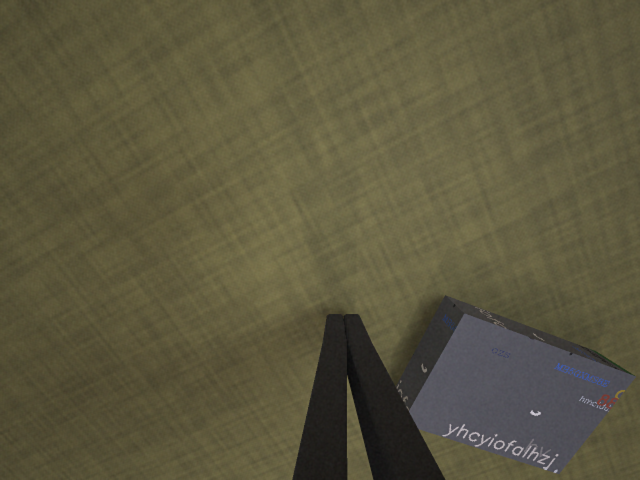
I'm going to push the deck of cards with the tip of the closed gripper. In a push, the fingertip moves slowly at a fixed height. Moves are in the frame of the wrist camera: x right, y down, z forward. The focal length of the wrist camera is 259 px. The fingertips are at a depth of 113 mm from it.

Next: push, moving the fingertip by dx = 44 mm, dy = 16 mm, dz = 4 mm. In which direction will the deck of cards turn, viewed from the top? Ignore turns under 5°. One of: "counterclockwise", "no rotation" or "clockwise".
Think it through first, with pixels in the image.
The push goes from (342, 330) to (439, 363).
In the image, it goes mostly right.
The center of mass is at (502, 386).
The push's line passes through the center of mass.
Pushing right, through the center of mass, slides it with almost no turn.
Answer: no rotation
